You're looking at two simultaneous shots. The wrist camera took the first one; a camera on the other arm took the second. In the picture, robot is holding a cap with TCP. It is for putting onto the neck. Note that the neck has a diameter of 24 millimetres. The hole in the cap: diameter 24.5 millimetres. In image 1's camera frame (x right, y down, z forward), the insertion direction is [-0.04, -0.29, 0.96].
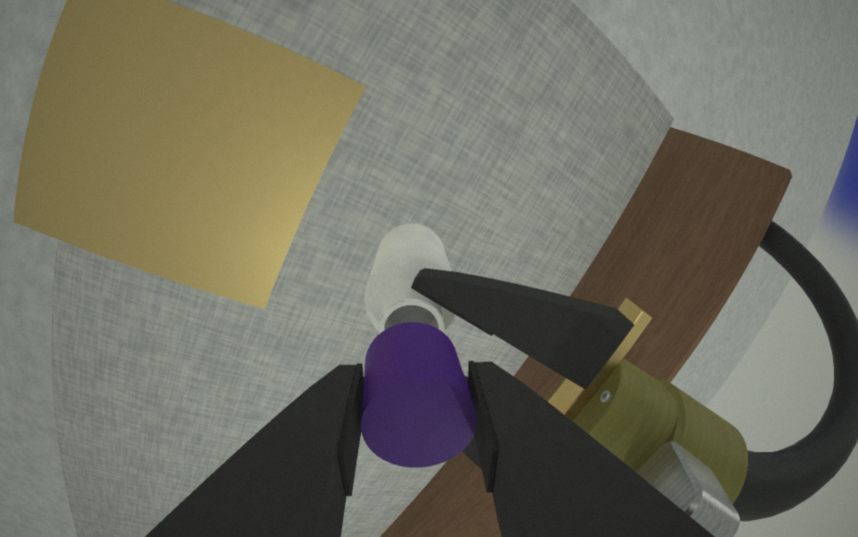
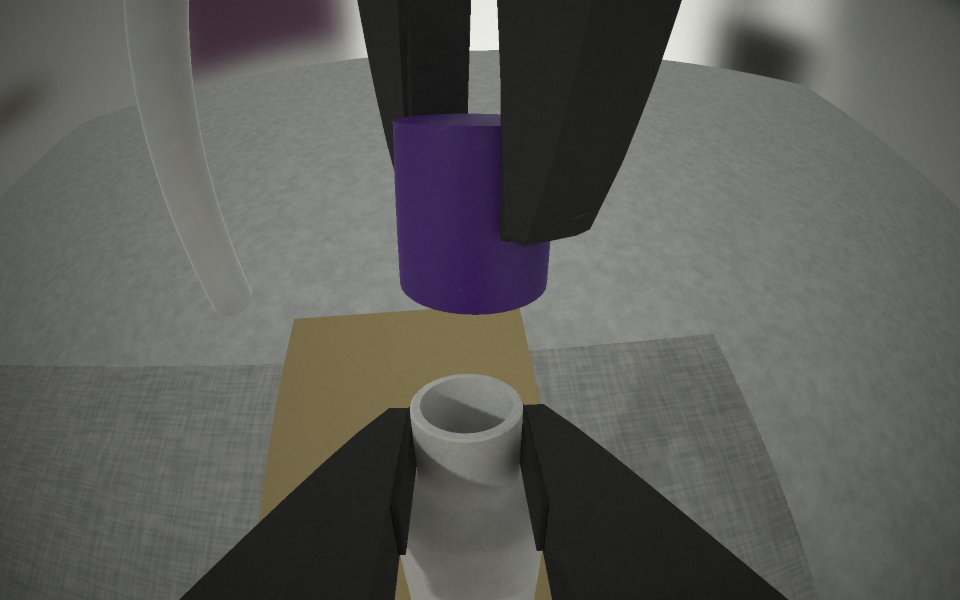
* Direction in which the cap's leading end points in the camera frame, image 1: [-0.10, -0.30, 0.95]
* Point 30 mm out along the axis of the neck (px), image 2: x=462, y=268

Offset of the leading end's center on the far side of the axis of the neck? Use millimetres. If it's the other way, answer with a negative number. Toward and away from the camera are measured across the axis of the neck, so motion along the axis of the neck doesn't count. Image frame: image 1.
-2.3

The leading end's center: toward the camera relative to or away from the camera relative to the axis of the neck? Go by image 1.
Toward
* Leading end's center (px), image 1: x=411, y=363
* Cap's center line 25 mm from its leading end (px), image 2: x=475, y=145
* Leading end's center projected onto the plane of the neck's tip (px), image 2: x=475, y=399

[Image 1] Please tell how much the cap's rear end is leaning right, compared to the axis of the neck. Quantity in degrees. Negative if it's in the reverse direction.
+3.5

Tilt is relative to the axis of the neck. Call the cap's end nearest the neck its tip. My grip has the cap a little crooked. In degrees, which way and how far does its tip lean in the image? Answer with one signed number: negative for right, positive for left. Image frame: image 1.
3.5°
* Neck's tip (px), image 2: x=466, y=403
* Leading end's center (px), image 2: x=473, y=280

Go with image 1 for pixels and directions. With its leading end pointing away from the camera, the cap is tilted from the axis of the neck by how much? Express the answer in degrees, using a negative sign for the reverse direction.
-0.8
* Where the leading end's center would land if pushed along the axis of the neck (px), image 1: x=411, y=324
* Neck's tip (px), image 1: x=411, y=330

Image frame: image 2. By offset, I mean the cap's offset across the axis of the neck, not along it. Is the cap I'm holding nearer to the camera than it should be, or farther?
It's farther than it should be.

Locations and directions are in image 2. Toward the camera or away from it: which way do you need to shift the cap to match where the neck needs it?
Toward
